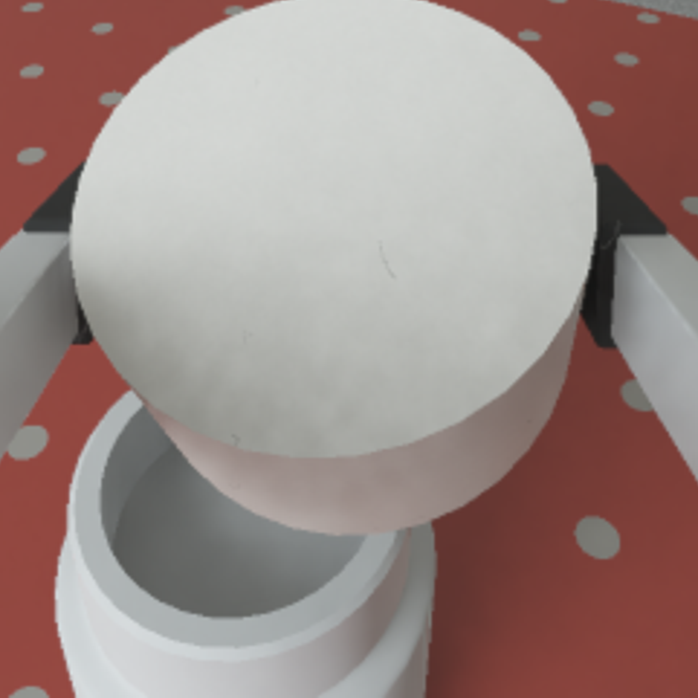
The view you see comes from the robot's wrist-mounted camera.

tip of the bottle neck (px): [243, 471]
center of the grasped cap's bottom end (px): [354, 297]
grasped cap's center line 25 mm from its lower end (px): [332, 198]
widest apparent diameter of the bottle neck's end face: 338 px
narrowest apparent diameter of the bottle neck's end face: 296 px
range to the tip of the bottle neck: 14.8 cm
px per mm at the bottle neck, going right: 6.8
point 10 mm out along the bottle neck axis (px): [239, 426]
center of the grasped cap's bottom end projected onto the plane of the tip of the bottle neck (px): [352, 467]
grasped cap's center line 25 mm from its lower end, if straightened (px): [356, 140]
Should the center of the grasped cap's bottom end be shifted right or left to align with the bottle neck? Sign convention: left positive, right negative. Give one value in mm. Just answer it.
+16
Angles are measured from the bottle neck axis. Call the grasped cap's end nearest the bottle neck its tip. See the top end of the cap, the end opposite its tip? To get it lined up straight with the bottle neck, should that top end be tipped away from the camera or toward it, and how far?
Away from the camera, 20 degrees.
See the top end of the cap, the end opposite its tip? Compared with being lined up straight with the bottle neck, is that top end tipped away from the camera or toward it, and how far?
Toward the camera, 20 degrees.
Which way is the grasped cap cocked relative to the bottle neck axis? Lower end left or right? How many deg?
right, 8°
